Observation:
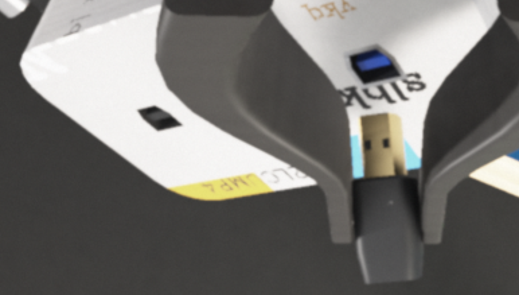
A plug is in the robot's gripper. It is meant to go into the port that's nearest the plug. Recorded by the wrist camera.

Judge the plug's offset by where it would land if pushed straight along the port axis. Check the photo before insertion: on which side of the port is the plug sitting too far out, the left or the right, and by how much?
The right, 3 mm

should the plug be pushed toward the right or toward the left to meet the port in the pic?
toward the left

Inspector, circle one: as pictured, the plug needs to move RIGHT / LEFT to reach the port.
Left

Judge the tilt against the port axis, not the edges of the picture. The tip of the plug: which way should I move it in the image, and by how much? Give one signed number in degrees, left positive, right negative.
-18°

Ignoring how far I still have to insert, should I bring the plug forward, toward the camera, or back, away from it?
I should bring it forward.

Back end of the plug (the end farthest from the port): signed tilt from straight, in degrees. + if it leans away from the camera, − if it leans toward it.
27°
